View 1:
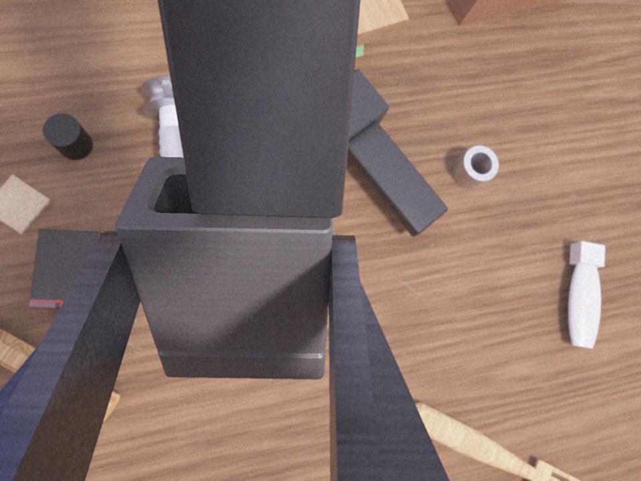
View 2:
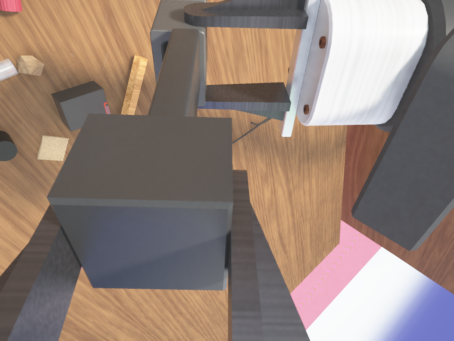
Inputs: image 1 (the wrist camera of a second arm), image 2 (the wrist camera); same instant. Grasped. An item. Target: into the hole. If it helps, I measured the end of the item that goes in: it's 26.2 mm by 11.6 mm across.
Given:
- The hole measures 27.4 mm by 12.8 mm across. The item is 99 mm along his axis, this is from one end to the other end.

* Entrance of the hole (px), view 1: (232, 190)
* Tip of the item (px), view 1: (269, 201)
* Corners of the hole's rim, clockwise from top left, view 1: (167, 169), (305, 172), (303, 212), (150, 209)
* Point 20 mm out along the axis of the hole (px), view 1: (220, 88)
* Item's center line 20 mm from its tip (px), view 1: (265, 96)
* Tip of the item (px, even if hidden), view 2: (187, 57)
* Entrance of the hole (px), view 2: (179, 72)
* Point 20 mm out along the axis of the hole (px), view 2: (176, 96)
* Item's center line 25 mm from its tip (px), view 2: (181, 87)
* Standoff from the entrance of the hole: 0 mm
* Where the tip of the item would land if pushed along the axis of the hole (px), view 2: (187, 57)
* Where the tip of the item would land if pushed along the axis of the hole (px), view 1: (269, 202)

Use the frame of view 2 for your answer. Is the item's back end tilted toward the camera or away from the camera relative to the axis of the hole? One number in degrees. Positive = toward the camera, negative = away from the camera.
0.5

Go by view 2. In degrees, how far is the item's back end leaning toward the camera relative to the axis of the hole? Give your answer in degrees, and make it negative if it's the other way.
0.5

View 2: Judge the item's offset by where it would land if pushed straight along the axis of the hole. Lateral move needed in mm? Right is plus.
-2 mm

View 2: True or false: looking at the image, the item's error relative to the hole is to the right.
True

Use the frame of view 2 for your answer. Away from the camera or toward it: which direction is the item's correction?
Away from the camera.

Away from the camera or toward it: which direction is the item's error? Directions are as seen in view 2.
Toward the camera.

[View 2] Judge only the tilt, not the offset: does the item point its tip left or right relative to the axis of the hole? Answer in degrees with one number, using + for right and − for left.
1.4

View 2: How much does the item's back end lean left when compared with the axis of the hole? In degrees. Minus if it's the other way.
1.4

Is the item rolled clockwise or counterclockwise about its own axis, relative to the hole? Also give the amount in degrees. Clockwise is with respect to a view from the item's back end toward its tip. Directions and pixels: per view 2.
0.0 degrees
